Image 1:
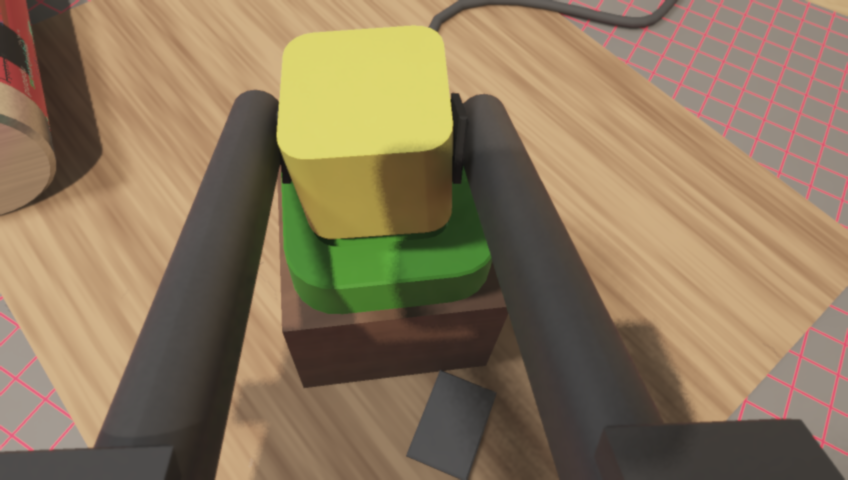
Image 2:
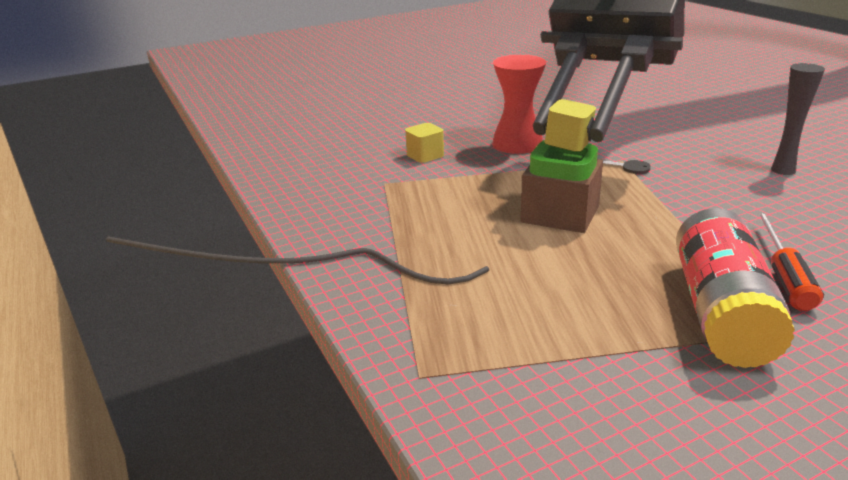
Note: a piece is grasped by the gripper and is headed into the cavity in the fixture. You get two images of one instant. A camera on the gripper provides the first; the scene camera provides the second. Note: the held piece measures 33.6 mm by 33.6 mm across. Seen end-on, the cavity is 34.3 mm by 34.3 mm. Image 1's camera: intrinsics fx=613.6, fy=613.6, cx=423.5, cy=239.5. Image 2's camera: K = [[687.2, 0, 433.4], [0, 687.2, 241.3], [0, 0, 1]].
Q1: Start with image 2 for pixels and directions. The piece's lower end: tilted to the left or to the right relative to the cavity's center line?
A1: left

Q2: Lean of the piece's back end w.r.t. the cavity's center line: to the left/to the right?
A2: right

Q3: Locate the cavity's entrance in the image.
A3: [565, 152]

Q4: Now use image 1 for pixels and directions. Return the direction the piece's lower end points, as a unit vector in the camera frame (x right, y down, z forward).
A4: [0.03, 0.49, 0.87]

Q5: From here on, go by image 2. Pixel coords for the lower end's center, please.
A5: [567, 141]

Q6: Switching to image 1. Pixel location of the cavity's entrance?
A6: [377, 185]

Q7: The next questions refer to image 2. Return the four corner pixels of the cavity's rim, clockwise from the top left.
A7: [552, 143], [590, 147], [580, 162], [541, 157]

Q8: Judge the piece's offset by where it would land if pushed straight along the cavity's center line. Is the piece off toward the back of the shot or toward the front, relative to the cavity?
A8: Toward the back

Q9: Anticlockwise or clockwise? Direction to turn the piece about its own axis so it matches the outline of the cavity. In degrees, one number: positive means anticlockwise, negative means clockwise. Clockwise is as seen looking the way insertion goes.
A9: 5

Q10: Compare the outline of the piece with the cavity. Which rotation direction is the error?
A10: Clockwise

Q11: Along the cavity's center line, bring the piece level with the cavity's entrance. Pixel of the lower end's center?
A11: [566, 151]

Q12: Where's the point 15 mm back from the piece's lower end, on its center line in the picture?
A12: [570, 124]

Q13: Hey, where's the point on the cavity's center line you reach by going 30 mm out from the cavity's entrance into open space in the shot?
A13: [567, 119]

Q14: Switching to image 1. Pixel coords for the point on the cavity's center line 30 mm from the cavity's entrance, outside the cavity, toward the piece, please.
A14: [375, 104]

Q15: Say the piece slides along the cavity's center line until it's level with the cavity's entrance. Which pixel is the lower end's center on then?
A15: [379, 197]

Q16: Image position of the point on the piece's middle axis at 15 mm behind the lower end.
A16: [372, 135]

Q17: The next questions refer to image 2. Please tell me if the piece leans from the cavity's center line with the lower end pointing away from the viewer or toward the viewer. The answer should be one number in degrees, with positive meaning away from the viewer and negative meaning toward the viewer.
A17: 1

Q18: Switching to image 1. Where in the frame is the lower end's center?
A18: [378, 175]

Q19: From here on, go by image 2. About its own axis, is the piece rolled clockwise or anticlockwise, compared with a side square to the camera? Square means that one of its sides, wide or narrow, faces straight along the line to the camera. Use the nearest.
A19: clockwise

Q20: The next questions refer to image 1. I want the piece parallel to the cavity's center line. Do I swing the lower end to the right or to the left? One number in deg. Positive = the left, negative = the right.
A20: 5

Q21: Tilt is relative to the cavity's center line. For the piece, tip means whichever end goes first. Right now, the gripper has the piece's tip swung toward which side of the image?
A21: Right
